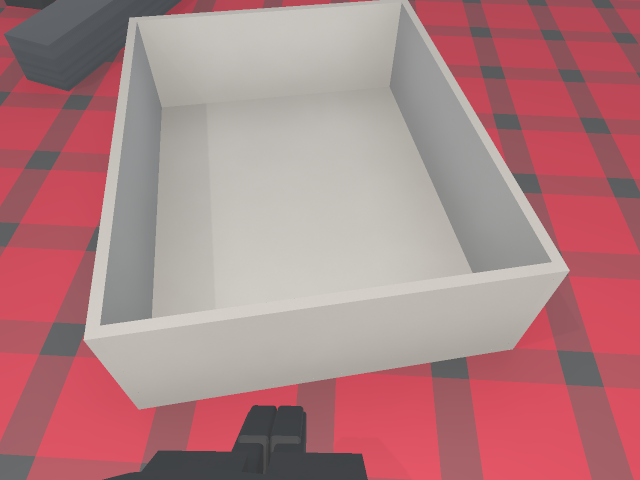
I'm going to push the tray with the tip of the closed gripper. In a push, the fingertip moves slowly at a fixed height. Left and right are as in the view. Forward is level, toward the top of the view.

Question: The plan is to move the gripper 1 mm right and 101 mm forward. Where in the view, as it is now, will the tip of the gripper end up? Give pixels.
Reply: (293, 182)

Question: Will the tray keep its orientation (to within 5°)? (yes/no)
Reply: yes

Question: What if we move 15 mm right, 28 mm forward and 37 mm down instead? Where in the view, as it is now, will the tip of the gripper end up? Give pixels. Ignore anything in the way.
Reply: (327, 401)

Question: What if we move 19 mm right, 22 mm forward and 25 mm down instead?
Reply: (340, 405)

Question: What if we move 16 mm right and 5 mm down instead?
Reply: (336, 459)

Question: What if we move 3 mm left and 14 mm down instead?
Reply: (269, 467)

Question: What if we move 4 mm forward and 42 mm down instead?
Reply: (283, 474)

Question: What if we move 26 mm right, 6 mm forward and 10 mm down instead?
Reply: (369, 440)
